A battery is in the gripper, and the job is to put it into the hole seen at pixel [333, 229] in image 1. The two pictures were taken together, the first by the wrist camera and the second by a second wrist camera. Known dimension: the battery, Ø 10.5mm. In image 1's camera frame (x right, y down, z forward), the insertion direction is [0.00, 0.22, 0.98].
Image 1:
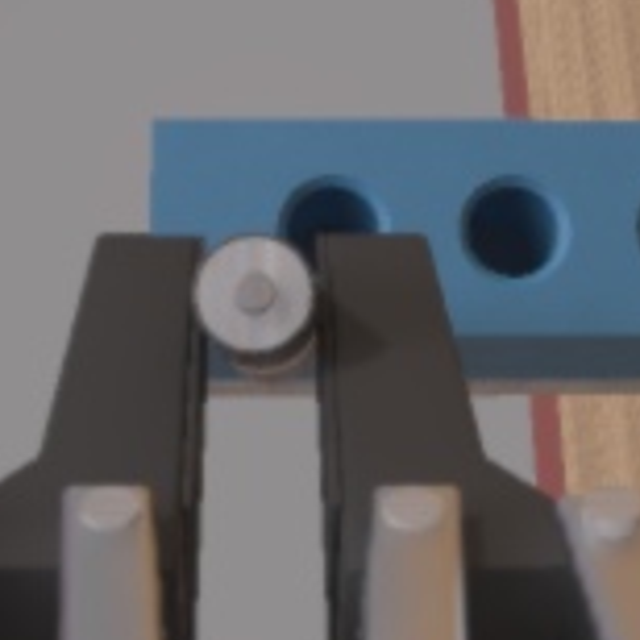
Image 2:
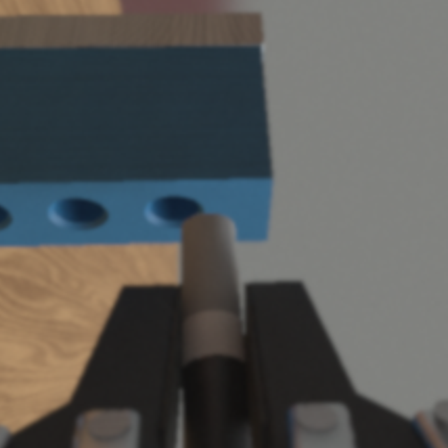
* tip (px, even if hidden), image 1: (269, 334)

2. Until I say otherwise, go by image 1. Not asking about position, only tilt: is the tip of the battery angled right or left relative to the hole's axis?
right

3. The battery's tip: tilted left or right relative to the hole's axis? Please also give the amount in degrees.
right, 2 degrees
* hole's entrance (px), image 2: (174, 212)
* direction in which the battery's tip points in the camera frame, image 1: [0.03, 0.14, 0.99]
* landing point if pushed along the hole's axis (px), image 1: (269, 351)
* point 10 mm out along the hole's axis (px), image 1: (337, 210)
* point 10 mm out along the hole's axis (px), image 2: (172, 255)
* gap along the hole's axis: 12.1 mm
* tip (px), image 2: (207, 228)

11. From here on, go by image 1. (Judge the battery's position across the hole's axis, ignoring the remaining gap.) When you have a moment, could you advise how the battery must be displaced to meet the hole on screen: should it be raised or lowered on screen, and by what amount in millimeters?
Raised, 14.2 mm

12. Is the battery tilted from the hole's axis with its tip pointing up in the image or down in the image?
up

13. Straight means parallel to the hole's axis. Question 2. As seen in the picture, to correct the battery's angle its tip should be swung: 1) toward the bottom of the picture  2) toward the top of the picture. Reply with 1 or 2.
1
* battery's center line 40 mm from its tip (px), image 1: (255, 298)
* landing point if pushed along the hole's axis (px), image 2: (207, 174)
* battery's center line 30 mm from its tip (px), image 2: (214, 393)
